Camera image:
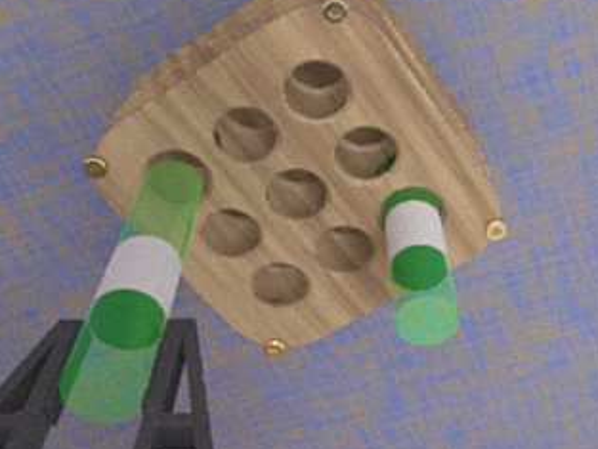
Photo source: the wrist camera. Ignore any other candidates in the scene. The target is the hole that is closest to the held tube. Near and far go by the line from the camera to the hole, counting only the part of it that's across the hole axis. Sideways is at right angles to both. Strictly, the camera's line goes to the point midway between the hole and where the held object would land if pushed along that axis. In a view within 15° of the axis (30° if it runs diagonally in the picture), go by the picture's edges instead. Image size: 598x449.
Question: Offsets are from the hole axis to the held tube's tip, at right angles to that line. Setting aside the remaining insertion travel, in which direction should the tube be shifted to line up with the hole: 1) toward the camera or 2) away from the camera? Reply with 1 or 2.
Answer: 2
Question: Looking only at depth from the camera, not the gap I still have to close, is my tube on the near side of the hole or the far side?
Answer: It's on the near side.
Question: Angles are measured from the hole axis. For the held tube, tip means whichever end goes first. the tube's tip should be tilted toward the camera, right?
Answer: yes
